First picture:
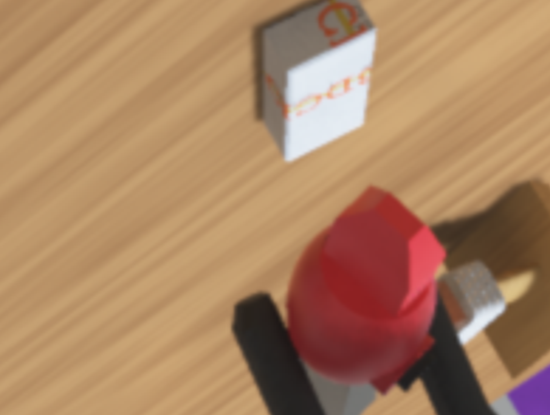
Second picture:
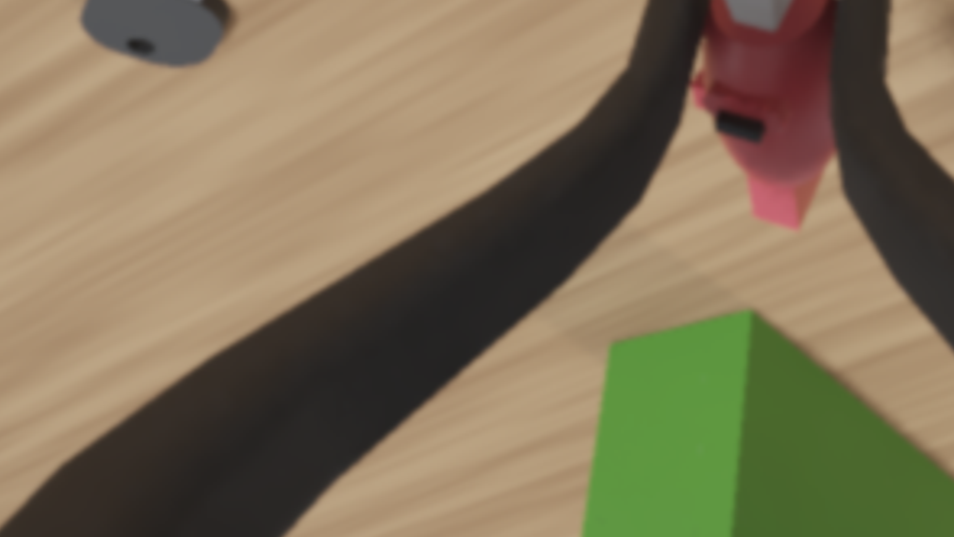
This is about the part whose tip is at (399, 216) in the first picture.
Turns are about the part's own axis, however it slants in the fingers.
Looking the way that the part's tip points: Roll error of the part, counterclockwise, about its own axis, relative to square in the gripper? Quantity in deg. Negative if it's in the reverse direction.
-18

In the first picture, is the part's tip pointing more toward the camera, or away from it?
toward

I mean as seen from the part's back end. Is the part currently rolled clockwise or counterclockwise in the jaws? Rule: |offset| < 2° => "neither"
clockwise

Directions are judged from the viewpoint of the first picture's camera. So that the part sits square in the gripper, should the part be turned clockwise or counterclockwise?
clockwise
